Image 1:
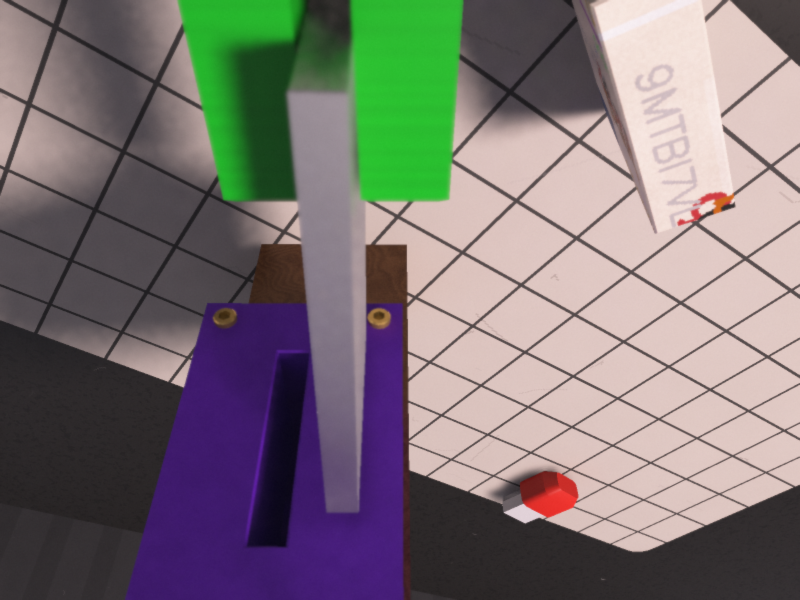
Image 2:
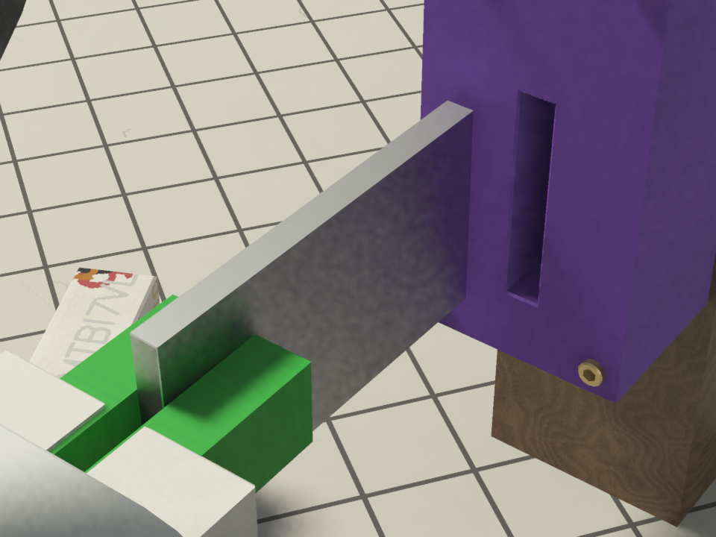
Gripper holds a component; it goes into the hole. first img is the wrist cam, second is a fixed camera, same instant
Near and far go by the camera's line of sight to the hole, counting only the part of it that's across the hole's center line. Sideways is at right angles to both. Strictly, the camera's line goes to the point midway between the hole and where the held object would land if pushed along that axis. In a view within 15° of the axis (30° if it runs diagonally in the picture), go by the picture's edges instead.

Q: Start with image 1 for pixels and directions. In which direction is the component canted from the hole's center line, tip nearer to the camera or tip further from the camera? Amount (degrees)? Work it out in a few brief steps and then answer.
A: If it were straight, the component would be seen about 35° from end-on
It's seen about 35° from end-on
Its back end leans 35 - 35 = 0°
=> 0°
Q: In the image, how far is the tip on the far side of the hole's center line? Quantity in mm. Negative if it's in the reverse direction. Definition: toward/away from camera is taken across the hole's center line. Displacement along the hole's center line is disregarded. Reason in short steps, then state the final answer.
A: Image 1: tip at x=348, y=413, hole at x=281, y=437
Image 2: tip at x=457, y=202, hole at x=528, y=203
Let g be the gap along the axis, d the offset away from image 1's camera, and s the offset to the right in image 1
s ≈ 14.1 mm
In image 1 it looks 1.3 mm out along the axis: 0.55 g + 0.83 d - 0.08 s = 1.3
In image 2 it looks -8.9 mm across the axis (down is positive): 0.74 d - 0.68 s = -8.9
Solving: g = 3.0 mm, d = 0.9 mm
=> 0.9
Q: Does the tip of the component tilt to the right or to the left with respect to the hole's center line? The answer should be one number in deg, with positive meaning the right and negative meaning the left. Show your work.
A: Tip at x=348, y=413
50 mm back along its center line: x=341, y=219
If it were straight, that would be at x=331, y=223
The difference has a component of 10.7 px to the right
At about 6.61 px/mm, that's 10.7 / 6.61 = 1.6 mm
Its back end leans asin(1.6 / 50) = 2° that way, so its tip points to the left
=> -2
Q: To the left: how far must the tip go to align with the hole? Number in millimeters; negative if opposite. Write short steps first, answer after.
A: Tip at x=348, y=413, hole at x=281, y=437
Gap along the axis ≈ 2.9 mm
Pushed straight in, it lands at x=349, y=421
Its miss has a component of 69.5 px to the right
Scale that way ≈ 4.93 px/mm
Offset = 69.5 / 4.93 = 14.1 mm
=> 14.1
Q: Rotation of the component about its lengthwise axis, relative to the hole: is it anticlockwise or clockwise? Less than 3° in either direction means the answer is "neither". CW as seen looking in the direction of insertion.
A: neither
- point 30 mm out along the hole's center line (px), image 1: x=259, y=341
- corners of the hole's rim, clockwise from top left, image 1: x=278, y=351, x=309, y=351, x=285, y=545, x=246, y=545
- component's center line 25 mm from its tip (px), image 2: x=377, y=267
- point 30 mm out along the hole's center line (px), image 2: x=437, y=283
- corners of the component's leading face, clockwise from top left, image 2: x=448, y=99, x=473, y=110, x=466, y=297, x=443, y=286
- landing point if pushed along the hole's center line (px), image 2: x=466, y=195
